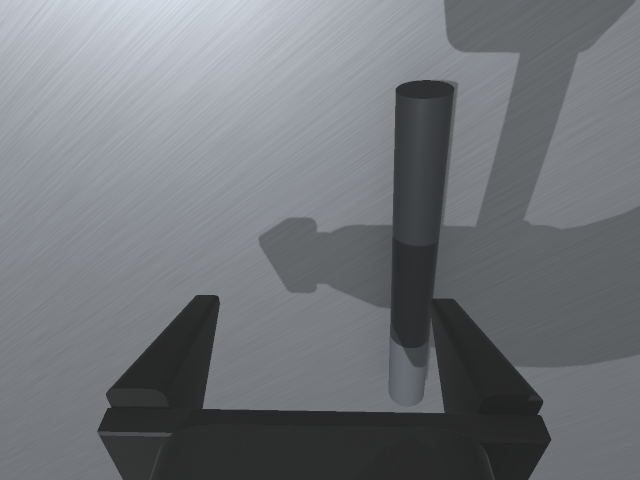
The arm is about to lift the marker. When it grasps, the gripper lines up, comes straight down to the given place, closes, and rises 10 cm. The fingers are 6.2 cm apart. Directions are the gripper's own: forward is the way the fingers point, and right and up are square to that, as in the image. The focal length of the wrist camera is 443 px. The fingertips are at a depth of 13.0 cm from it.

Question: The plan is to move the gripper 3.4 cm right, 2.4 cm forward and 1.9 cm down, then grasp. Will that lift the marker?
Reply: No.

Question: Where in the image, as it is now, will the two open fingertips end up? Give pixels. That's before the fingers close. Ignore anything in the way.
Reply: (332, 293) and (504, 296)

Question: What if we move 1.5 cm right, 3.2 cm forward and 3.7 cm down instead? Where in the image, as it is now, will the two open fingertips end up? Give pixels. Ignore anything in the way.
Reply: (283, 311) and (438, 313)

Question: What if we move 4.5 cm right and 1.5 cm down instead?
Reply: (367, 337) and (565, 340)
